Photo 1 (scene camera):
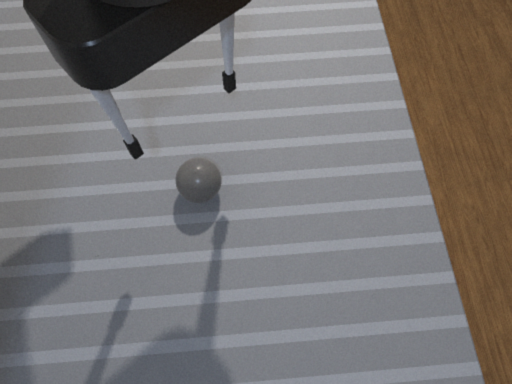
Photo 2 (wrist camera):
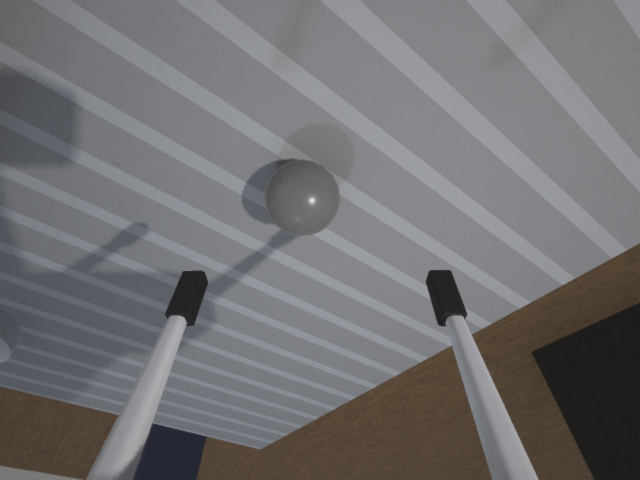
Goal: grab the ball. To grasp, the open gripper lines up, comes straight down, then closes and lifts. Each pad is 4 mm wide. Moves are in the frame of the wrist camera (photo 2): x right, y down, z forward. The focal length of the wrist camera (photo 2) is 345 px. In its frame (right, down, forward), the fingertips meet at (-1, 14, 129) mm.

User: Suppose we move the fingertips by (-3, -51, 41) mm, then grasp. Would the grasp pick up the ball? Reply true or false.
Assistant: false
